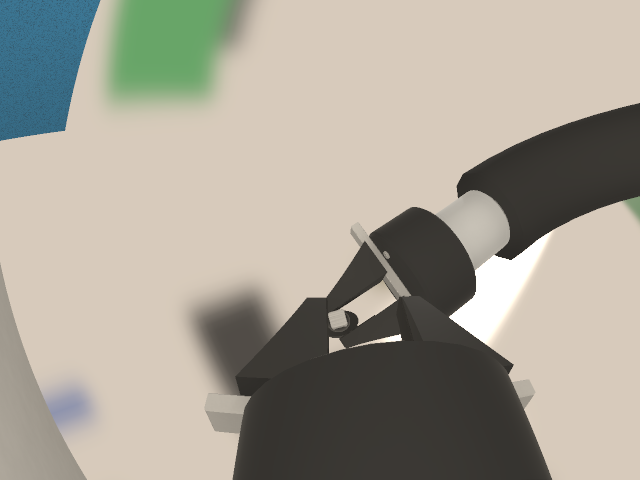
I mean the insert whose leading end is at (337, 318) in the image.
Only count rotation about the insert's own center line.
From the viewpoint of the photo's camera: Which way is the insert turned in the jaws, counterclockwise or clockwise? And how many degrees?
18° clockwise
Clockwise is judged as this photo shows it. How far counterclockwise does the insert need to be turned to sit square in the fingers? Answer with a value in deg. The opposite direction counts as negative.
18
